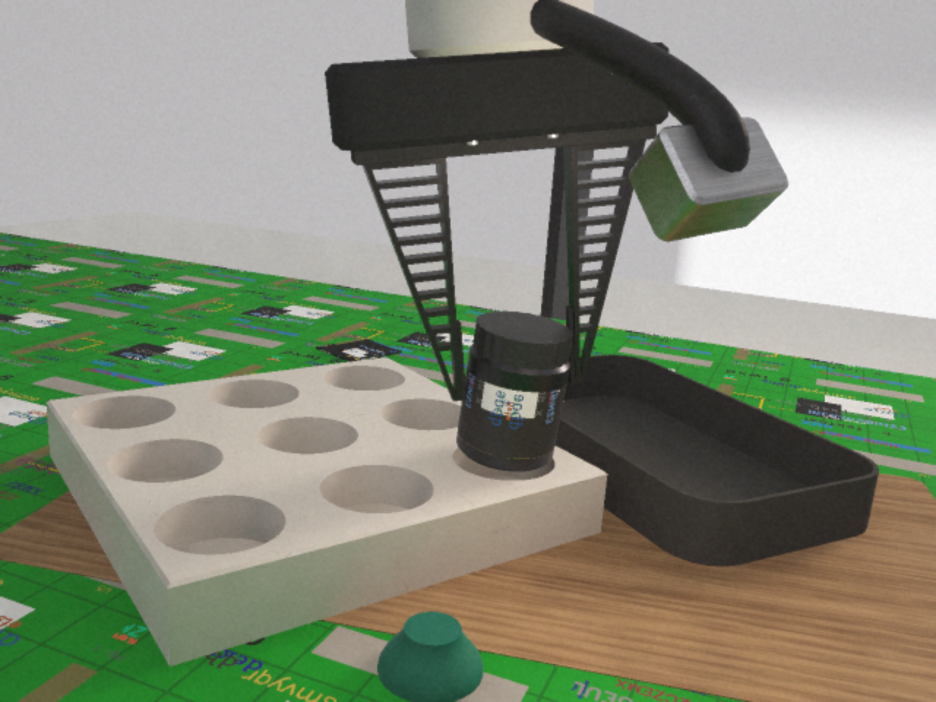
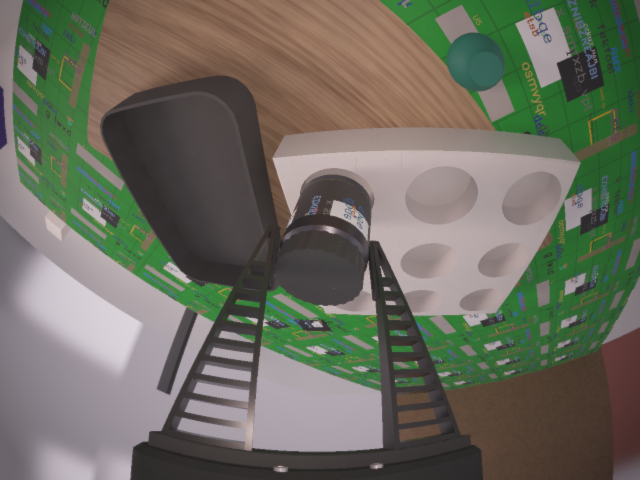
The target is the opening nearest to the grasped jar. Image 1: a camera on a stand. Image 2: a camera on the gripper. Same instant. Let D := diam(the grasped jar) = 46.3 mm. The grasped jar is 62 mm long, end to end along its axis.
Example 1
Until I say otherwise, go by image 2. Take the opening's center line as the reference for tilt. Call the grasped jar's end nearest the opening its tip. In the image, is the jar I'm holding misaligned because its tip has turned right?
Yes
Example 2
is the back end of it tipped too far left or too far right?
left
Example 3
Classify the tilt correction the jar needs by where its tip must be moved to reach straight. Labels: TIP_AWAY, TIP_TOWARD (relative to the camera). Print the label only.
TIP_TOWARD
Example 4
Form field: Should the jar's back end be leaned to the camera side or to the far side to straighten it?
The back end should be leaned 5° to the far side.
